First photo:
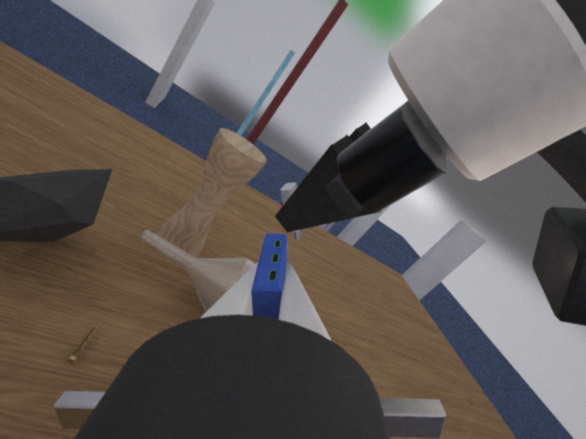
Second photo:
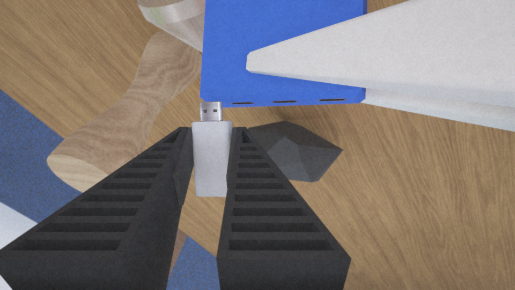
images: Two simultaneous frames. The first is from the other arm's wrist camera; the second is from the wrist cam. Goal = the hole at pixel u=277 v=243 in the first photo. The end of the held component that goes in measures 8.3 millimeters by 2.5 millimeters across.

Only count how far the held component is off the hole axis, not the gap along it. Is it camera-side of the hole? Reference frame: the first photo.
No.

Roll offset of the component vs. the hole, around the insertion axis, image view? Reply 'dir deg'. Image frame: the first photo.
cw 13

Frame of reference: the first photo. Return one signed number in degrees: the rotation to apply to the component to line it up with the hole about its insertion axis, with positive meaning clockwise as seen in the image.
-13

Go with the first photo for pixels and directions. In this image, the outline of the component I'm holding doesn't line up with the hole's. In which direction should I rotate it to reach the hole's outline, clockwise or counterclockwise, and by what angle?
Counterclockwise, 13°.

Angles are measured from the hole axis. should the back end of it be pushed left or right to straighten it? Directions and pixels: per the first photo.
right

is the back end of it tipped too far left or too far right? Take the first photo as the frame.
left

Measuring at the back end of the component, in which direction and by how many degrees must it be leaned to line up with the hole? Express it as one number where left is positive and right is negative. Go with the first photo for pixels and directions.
-10°

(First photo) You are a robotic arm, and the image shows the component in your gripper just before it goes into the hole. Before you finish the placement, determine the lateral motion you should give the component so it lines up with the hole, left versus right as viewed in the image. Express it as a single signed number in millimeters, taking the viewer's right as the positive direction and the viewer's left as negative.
-12.9 mm

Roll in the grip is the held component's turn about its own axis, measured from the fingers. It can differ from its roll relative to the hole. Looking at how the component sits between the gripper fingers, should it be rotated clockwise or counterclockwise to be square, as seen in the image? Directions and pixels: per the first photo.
Clockwise

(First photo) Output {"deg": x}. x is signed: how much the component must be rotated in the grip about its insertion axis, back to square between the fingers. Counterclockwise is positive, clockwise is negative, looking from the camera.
{"deg": -9}
